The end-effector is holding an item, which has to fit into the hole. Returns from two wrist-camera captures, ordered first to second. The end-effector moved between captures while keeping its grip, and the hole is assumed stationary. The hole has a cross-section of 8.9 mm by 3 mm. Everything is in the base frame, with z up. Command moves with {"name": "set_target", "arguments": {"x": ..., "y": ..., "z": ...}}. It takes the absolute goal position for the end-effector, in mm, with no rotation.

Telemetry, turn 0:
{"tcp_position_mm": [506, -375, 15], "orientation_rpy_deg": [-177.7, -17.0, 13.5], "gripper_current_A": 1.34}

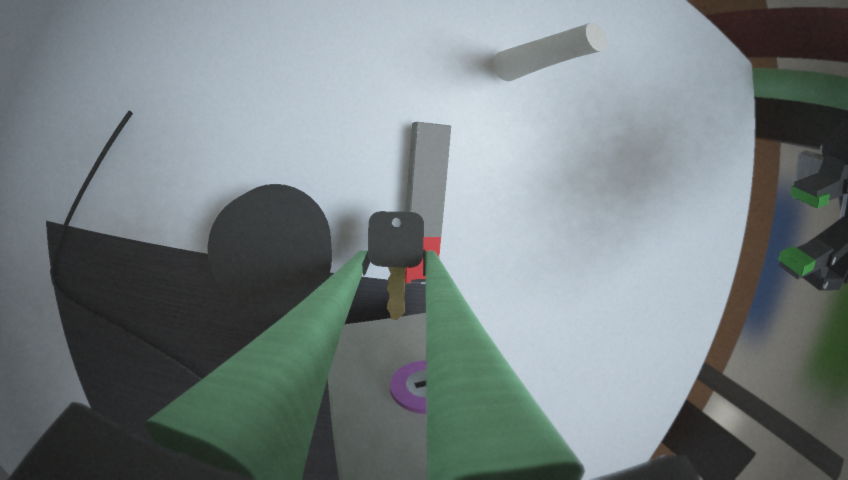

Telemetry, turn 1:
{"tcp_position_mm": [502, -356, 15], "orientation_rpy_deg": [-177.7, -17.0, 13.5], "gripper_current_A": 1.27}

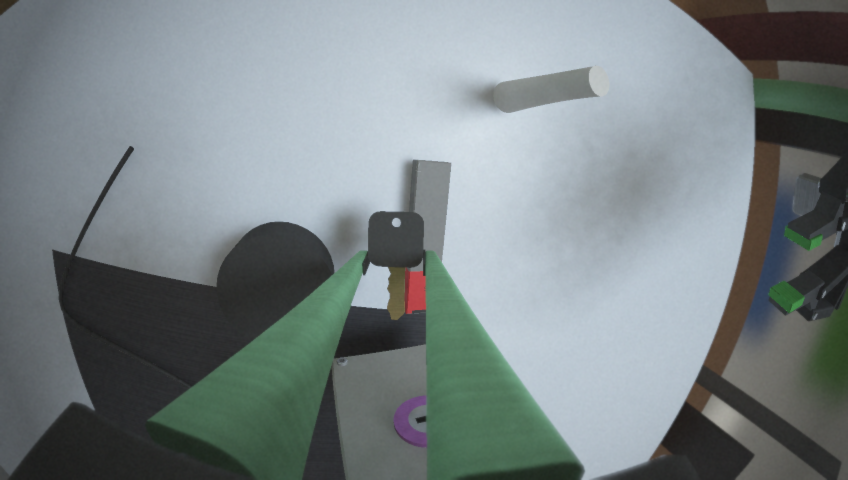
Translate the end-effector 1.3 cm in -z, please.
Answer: {"name": "set_target", "arguments": {"x": 502, "y": -356, "z": 2}}
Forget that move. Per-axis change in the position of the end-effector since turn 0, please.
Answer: [-4, 19, 0]
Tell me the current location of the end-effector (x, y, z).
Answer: [502, -356, 15]
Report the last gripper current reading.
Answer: 1.27 A
